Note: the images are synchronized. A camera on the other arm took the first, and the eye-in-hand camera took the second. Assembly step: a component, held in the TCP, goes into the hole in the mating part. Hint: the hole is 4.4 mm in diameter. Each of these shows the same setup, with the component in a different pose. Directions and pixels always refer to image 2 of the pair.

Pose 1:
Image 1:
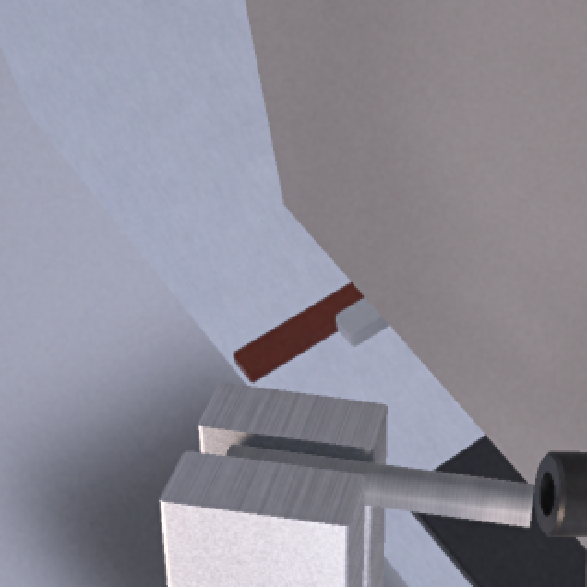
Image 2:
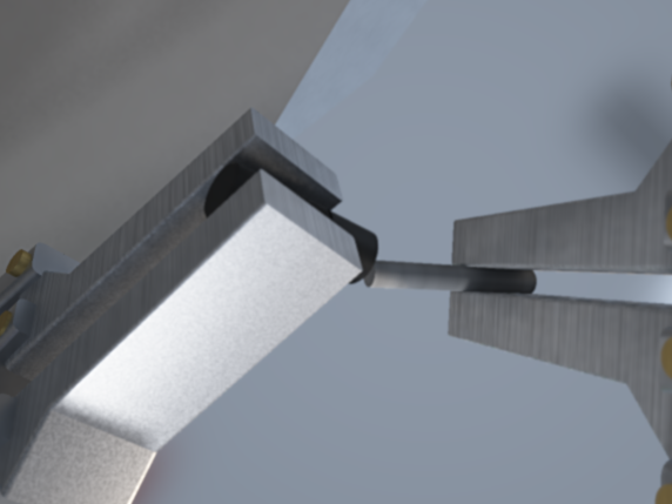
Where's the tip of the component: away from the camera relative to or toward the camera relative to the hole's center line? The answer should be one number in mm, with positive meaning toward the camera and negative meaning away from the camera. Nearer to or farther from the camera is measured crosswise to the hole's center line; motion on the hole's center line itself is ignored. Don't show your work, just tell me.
0.5

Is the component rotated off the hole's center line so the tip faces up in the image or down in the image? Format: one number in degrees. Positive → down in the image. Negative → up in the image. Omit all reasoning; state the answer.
20.1
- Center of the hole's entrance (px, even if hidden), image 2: (362, 258)

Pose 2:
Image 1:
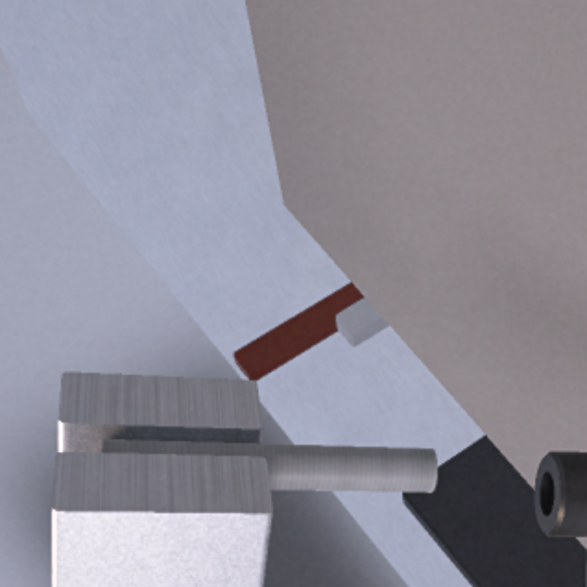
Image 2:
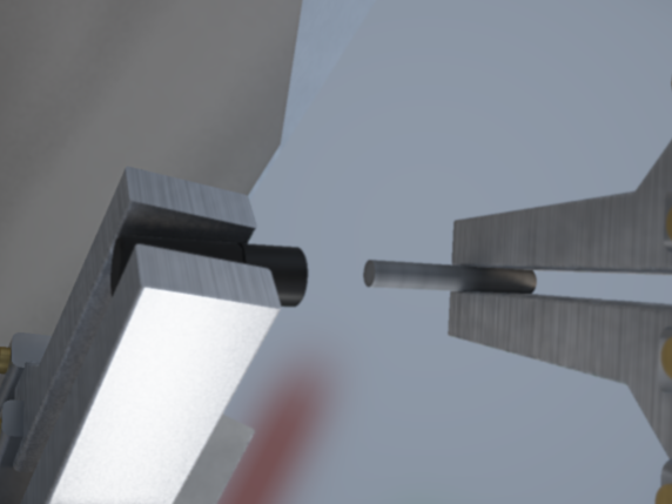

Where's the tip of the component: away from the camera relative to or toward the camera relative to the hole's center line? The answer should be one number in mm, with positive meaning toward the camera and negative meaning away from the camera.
-1.8

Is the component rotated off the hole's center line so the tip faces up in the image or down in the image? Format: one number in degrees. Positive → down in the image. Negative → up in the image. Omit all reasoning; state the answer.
0.0
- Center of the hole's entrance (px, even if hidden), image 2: (298, 277)

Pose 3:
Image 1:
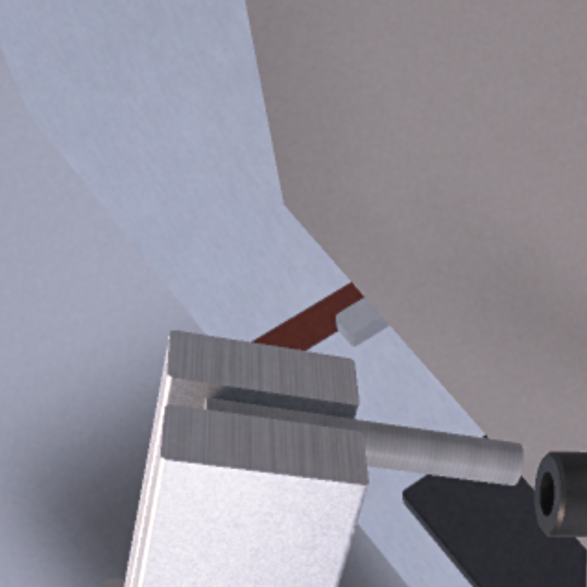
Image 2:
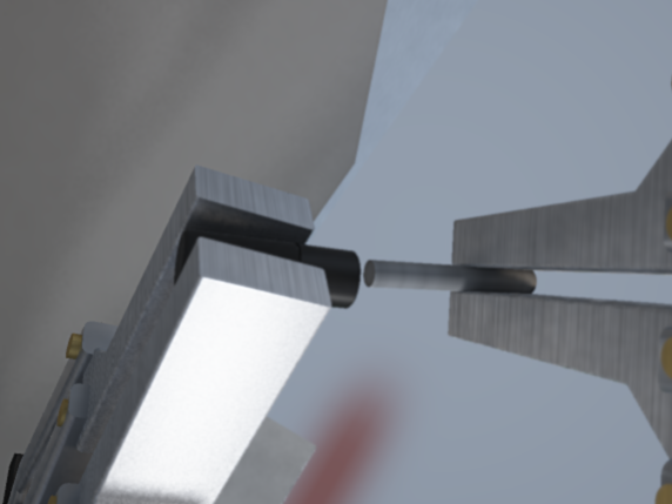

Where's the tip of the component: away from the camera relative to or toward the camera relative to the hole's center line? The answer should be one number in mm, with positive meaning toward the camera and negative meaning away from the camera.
-2.6

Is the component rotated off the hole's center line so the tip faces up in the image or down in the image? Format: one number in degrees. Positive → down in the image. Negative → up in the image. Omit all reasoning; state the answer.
3.4
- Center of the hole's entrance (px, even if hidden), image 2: (351, 279)

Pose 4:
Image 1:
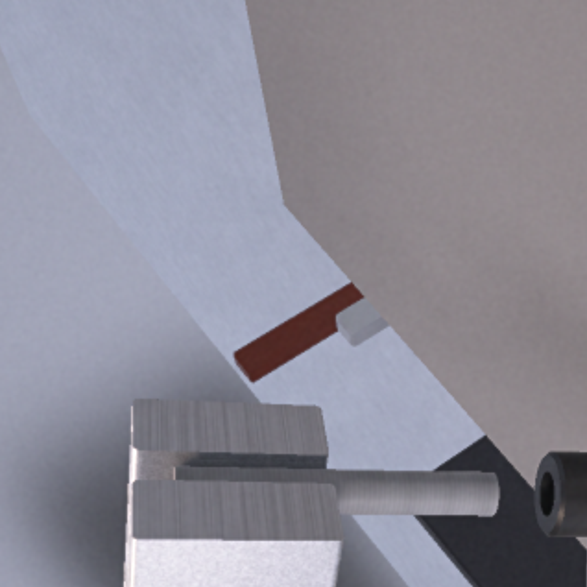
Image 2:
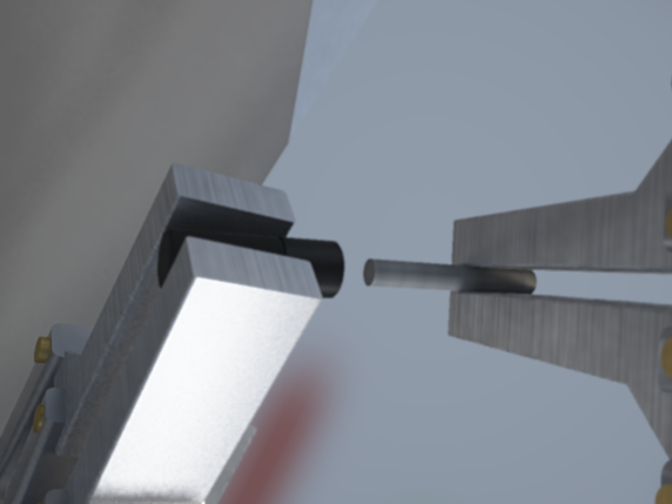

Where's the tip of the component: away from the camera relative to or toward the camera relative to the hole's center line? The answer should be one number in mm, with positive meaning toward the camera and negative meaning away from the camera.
0.0

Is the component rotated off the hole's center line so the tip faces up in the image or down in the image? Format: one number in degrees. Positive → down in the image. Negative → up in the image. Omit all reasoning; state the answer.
-0.2
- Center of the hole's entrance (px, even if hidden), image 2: (334, 269)

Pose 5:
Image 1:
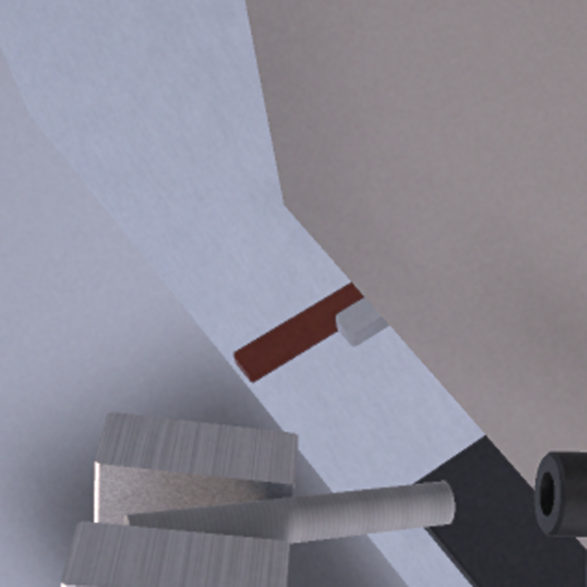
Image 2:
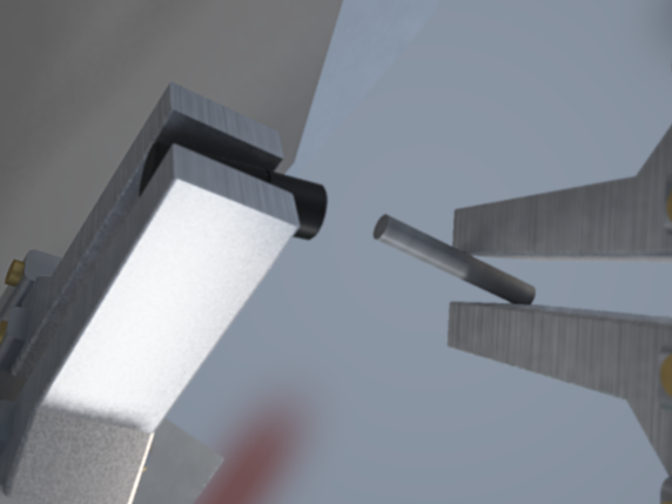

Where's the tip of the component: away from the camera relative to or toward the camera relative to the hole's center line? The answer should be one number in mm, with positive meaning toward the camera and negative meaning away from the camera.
1.4

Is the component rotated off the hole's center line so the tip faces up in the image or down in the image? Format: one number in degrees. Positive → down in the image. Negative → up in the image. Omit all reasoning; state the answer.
-10.6
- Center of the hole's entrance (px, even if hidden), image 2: (316, 212)
